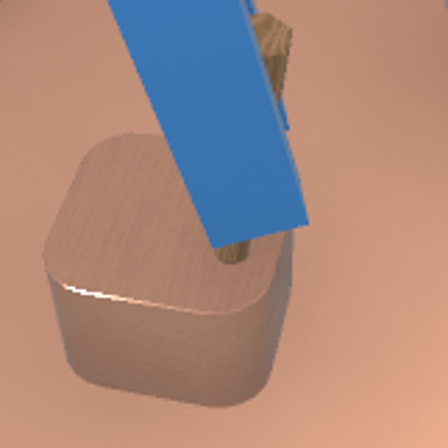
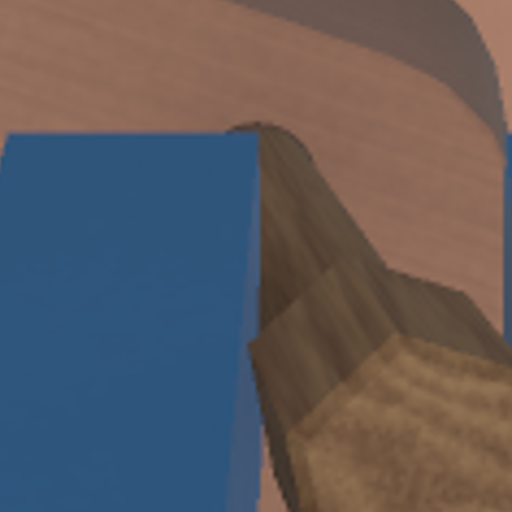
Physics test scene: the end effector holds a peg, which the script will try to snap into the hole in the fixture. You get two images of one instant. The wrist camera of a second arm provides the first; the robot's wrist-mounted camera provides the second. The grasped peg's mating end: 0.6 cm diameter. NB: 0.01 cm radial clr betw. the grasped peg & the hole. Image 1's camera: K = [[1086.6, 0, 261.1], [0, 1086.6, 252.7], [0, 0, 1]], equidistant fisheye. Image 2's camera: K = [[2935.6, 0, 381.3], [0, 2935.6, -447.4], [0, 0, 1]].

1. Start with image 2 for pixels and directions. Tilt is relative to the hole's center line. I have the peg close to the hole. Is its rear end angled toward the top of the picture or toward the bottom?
Top

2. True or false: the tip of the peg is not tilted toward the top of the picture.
True

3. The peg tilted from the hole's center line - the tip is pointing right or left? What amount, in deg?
left, 8°

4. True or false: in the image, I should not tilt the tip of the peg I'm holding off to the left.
True
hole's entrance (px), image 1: [232, 250]
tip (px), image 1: [232, 248]
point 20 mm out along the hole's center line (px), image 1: [230, 172]
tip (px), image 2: [256, 185]
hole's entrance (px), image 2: [257, 182]
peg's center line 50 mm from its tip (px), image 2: [403, 440]
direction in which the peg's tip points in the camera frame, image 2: [-0.14, 0.04, 0.99]
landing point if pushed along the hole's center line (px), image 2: [256, 182]
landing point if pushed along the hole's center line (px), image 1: [232, 250]
